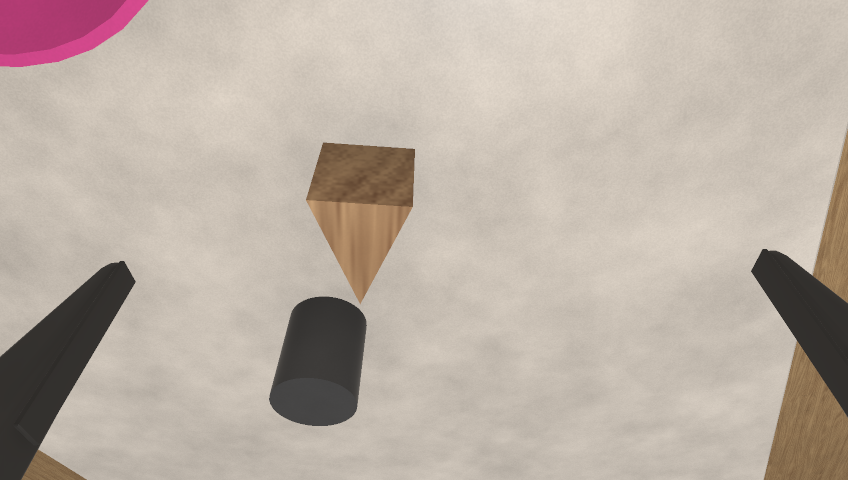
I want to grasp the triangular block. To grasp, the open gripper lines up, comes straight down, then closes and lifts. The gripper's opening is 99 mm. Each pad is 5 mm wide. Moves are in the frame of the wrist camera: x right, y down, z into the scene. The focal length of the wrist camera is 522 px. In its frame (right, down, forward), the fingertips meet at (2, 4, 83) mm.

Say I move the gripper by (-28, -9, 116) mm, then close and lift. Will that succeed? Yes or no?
Yes

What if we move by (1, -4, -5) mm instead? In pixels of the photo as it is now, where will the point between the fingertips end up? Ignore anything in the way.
(448, 240)

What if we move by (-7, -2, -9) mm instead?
(388, 254)

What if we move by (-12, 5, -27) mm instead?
(330, 320)

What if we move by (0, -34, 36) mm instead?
(434, 109)
